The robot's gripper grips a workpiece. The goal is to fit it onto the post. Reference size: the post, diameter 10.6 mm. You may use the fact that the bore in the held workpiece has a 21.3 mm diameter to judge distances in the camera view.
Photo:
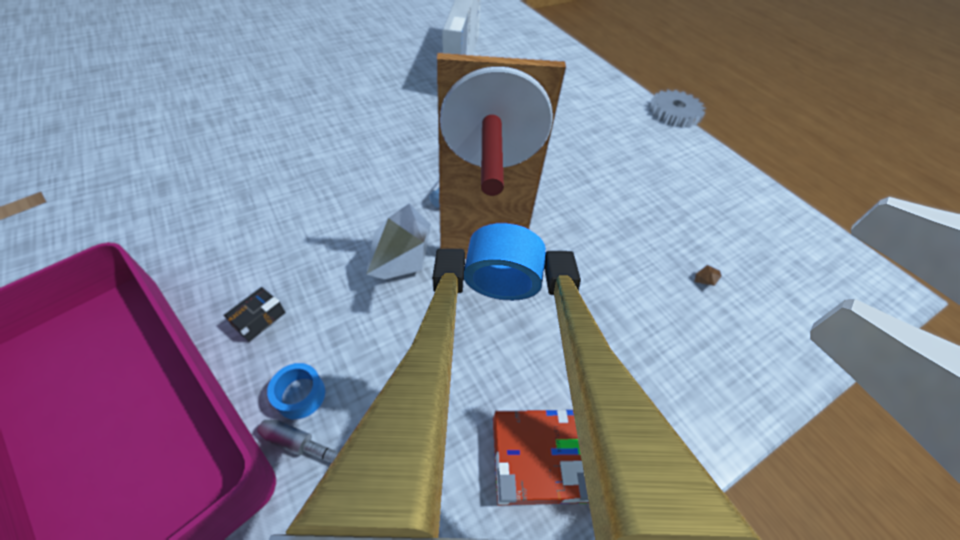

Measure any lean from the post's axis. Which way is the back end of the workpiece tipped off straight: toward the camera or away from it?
The back end is tipped away from the camera.

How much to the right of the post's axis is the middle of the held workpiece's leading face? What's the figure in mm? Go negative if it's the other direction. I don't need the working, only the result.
5.8

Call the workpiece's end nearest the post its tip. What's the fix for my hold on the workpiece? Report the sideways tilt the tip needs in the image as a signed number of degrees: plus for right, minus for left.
-9°

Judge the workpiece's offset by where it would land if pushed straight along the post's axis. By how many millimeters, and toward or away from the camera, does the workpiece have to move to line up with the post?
11.5 mm away from the camera.

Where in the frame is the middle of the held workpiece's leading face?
[507, 246]

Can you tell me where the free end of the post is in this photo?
[492, 187]

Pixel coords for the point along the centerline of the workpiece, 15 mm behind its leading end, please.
[502, 280]

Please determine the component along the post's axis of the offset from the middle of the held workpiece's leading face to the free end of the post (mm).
45.4 mm

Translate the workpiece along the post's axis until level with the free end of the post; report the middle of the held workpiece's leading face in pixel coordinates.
[504, 167]

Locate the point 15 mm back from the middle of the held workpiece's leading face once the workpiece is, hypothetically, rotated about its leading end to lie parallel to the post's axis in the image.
[508, 279]
